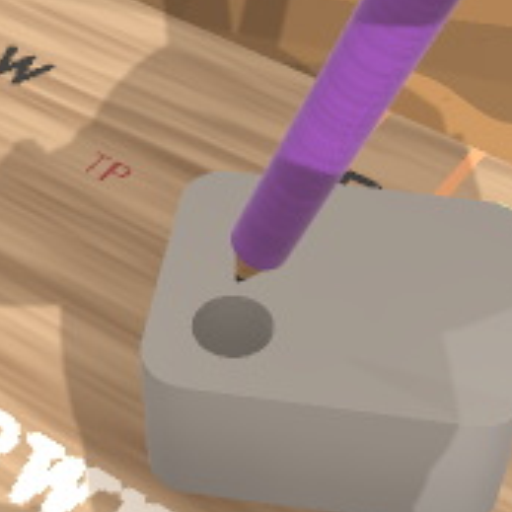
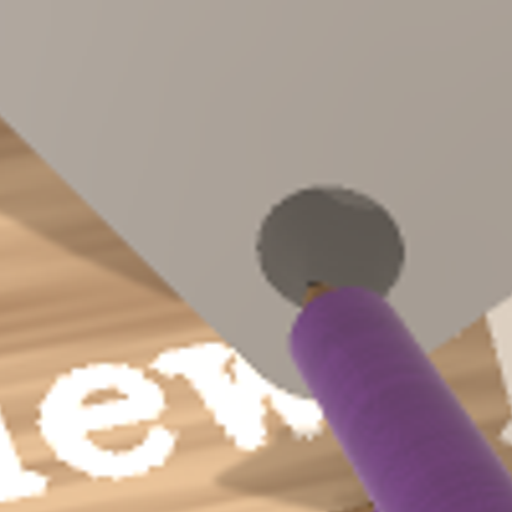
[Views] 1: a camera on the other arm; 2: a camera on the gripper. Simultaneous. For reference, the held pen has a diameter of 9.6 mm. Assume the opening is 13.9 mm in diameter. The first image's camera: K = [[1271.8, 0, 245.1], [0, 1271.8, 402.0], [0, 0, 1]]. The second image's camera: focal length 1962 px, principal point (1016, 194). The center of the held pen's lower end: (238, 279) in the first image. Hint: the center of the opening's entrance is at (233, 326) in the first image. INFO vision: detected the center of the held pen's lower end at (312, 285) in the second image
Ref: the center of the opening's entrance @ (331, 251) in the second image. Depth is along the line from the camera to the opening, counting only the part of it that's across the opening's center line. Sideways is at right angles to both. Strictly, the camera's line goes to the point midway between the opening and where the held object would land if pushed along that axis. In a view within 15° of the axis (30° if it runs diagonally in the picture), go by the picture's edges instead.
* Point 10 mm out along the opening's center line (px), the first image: (233, 285)
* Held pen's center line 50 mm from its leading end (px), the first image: (348, 98)
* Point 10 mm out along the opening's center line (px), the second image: (315, 294)
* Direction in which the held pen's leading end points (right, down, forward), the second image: [-0.52, -0.33, 0.79]
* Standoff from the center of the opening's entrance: 10.4 mm
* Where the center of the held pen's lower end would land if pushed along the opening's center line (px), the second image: (329, 241)
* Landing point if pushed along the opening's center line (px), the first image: (237, 322)
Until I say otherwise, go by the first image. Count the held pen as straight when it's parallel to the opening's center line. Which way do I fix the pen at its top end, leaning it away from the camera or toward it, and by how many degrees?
Away from the camera, 14.7°
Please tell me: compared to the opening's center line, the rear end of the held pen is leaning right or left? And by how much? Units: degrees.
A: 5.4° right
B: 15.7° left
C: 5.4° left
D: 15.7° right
D
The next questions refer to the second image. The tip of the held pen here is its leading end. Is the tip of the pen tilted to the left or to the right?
The tip is tilted to the left.
